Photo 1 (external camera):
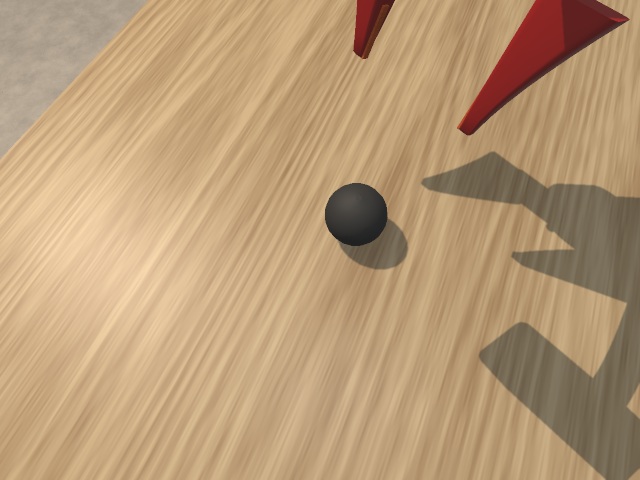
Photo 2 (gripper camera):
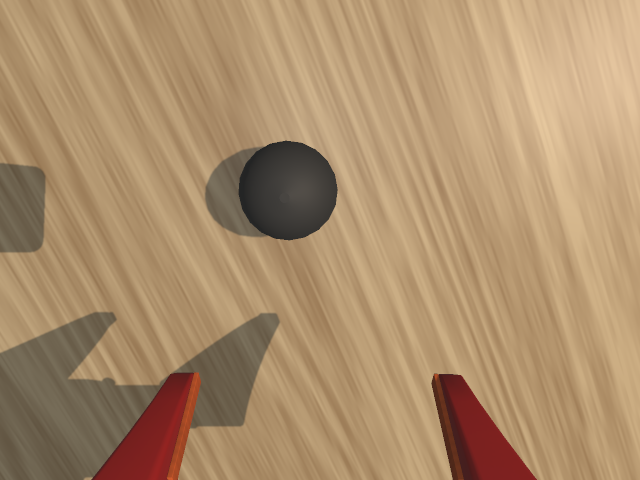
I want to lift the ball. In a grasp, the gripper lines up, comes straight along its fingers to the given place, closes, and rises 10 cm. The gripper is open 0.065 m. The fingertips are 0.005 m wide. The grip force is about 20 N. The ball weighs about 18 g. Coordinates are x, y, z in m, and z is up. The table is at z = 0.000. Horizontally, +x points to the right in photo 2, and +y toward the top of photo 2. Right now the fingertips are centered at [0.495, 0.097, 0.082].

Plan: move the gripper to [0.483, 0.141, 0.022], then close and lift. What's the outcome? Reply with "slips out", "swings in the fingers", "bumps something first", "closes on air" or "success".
success

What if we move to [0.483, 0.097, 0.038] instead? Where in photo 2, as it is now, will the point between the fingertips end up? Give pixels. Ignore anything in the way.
[285, 315]

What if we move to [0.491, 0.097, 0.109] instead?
[294, 441]

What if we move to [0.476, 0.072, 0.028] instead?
[270, 362]

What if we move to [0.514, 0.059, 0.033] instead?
[363, 396]

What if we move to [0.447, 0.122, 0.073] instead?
[148, 283]

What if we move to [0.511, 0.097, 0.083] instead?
[372, 379]

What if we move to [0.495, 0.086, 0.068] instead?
[316, 383]
